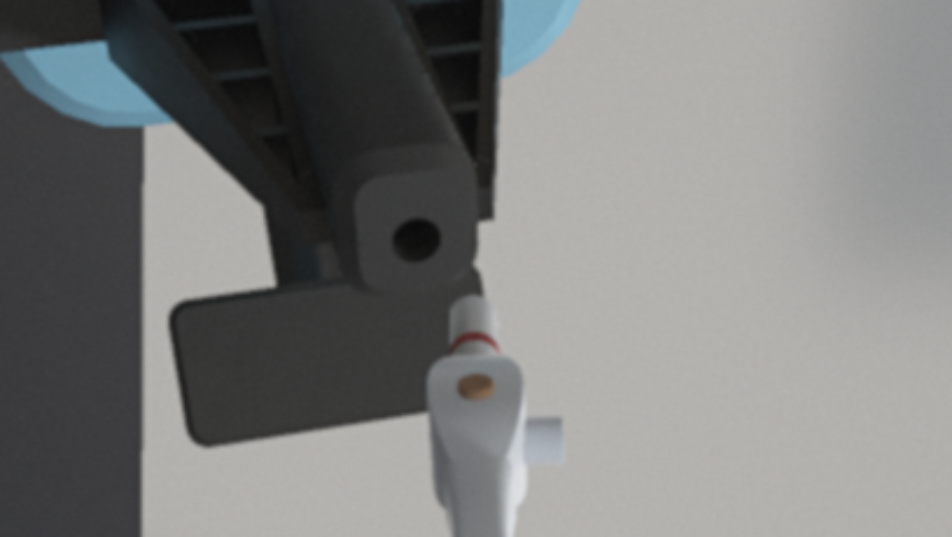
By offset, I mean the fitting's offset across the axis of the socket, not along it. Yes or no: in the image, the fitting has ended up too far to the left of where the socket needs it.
No
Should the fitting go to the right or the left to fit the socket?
It should go to the left.
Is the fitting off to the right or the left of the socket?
It's off to the right.
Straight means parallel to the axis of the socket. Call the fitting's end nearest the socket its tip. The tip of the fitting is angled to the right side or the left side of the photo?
It is angled to the right side.
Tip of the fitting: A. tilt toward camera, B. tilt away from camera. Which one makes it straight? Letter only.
A
